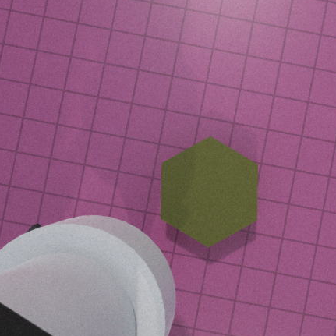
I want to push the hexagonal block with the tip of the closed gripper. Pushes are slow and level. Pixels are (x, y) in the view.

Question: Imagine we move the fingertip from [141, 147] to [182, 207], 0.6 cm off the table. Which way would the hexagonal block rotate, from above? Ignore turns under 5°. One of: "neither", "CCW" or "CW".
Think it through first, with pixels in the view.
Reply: In the view, it goes mostly down.
The center of mass is at [210, 190].
The push's line passes left of the center of mass.
Pushing down, left of the center of mass, turns it counterclockwise.
Answer: CCW
